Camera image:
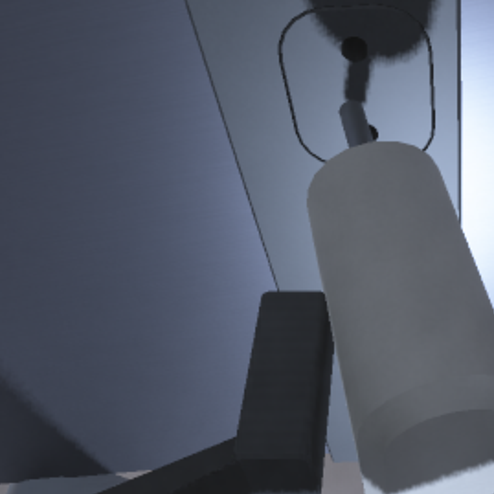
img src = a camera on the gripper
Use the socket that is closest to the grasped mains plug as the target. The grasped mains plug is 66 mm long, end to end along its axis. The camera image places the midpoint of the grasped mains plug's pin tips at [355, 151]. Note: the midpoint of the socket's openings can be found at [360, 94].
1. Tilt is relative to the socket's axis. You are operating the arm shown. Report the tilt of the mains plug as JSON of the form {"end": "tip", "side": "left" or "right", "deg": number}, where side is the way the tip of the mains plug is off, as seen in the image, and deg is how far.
{"end": "tip", "side": "left", "deg": 14}
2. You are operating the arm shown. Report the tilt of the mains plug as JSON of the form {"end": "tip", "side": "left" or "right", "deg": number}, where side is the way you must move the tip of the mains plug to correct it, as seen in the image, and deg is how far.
{"end": "tip", "side": "right", "deg": 14}
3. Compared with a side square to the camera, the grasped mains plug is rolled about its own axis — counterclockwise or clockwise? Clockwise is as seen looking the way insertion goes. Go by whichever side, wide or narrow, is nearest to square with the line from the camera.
clockwise
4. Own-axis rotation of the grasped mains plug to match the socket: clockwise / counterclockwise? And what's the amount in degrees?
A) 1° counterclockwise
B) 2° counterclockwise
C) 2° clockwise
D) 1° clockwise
B
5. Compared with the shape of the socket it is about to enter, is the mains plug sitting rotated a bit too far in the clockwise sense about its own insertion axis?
Yes
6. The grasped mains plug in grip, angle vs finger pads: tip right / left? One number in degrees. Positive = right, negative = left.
-14
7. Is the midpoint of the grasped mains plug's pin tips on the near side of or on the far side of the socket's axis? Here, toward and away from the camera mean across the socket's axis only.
far side
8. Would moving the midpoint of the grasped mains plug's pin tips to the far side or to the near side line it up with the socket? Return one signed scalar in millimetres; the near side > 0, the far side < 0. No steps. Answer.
3.3
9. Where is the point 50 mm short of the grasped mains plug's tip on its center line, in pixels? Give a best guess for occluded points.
[418, 372]
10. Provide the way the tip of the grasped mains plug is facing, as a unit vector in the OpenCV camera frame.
[-0.24, -0.77, 0.59]
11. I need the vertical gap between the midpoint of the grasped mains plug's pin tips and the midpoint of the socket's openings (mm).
13.6 mm
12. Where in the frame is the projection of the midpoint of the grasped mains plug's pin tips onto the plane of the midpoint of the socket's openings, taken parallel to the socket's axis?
[358, 108]
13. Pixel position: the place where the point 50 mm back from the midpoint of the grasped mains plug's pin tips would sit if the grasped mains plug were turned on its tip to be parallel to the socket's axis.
[335, 374]
